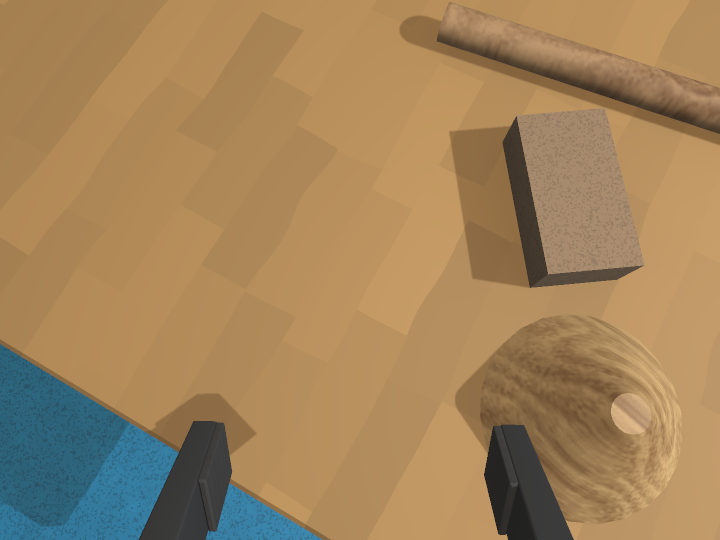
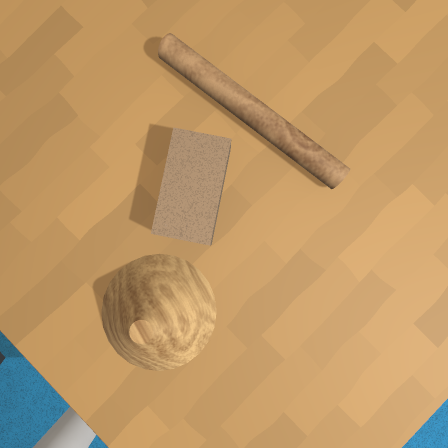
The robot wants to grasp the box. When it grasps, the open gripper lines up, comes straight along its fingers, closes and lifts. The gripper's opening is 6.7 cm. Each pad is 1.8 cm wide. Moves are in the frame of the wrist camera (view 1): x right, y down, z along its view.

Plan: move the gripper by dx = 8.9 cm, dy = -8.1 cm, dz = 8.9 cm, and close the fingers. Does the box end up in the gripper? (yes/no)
yes

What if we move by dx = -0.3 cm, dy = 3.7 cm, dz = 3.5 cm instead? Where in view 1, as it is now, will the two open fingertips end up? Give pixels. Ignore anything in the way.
(246, 523) and (452, 525)

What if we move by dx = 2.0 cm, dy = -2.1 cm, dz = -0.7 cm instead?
(304, 373) and (578, 376)
